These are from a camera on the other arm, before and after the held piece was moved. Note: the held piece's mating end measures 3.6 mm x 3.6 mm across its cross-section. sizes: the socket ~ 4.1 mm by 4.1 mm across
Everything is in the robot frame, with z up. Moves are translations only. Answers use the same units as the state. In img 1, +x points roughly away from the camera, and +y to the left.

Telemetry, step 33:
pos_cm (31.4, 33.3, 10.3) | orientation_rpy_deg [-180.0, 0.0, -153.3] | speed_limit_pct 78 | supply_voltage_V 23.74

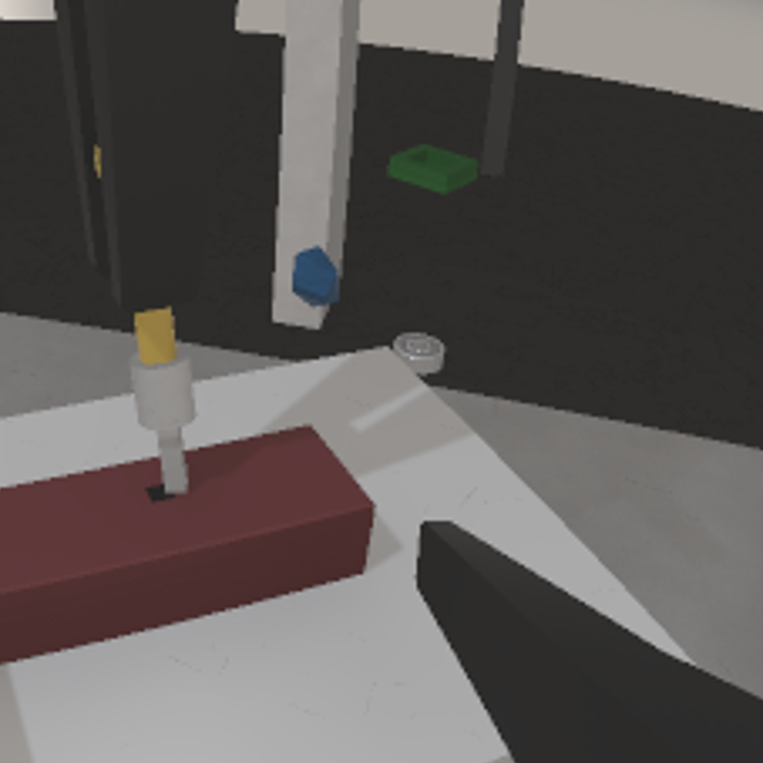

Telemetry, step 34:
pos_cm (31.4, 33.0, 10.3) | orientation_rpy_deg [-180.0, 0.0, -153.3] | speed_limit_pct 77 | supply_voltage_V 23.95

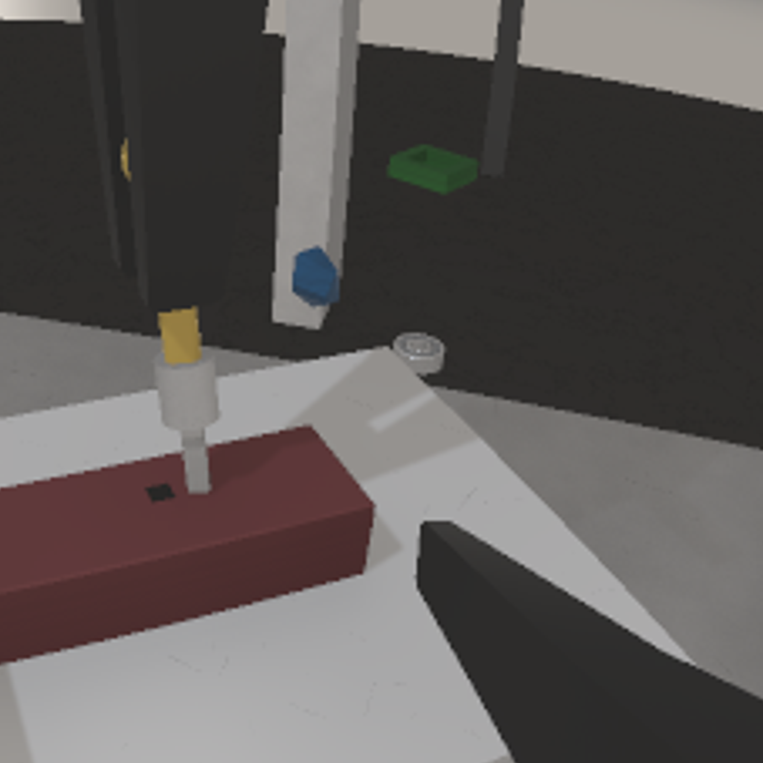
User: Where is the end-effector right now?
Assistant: (31.4, 33.0, 10.3)

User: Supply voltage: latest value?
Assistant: 23.95 V

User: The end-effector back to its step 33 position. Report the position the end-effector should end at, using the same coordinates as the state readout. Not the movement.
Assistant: (31.4, 33.3, 10.3)
